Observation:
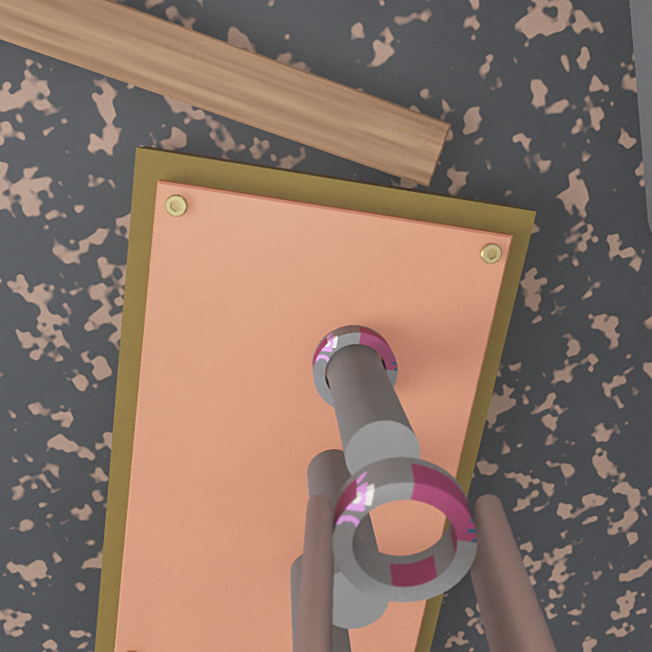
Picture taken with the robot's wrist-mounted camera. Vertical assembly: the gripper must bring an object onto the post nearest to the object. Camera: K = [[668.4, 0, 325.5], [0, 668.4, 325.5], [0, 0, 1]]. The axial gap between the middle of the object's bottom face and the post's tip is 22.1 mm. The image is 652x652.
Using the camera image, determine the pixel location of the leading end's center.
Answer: (400, 515)
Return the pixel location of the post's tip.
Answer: (383, 455)
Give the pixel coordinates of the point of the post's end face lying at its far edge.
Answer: (393, 487)
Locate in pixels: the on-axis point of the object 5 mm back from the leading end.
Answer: (403, 533)
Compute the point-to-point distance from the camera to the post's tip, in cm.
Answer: 13.8 cm
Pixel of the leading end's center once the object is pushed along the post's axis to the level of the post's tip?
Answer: (381, 455)
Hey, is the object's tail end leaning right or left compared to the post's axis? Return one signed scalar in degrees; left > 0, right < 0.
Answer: 7
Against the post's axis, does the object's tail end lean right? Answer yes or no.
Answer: no
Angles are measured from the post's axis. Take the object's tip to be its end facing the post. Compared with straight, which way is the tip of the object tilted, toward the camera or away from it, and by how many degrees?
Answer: Toward the camera, 2°
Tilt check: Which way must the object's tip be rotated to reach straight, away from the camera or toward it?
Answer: The tip must be rotated 2° away from the camera.
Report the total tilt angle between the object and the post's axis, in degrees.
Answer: 7
